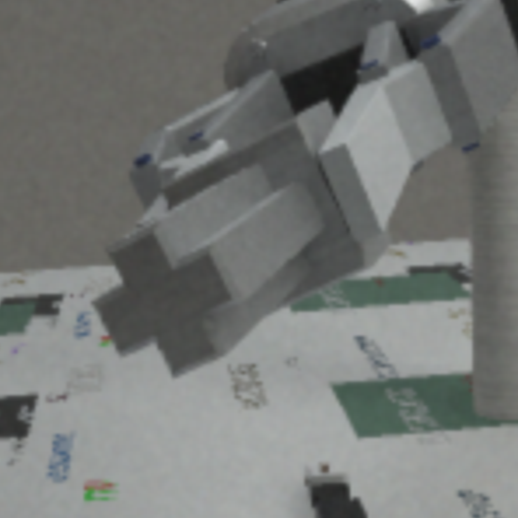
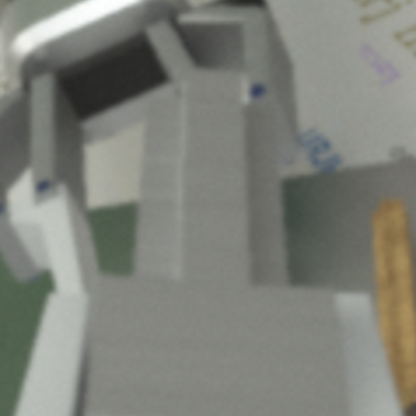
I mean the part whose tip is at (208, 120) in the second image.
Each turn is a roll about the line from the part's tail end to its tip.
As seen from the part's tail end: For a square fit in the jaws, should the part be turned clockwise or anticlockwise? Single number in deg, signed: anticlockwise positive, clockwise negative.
4.6
